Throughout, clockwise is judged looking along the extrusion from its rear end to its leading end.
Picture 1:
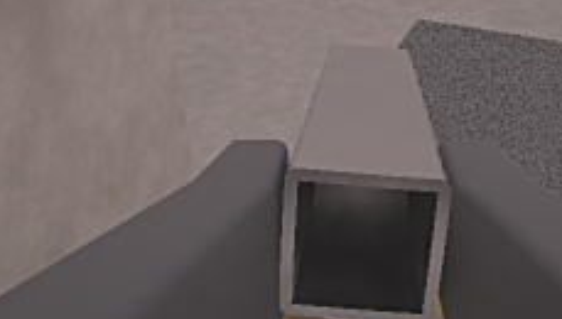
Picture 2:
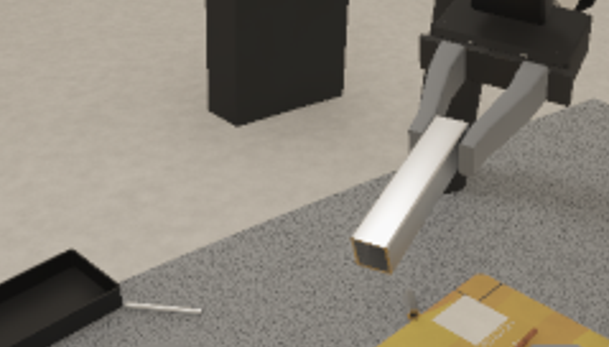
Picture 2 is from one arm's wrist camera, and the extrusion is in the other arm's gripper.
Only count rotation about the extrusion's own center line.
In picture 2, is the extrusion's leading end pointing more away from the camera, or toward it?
Toward
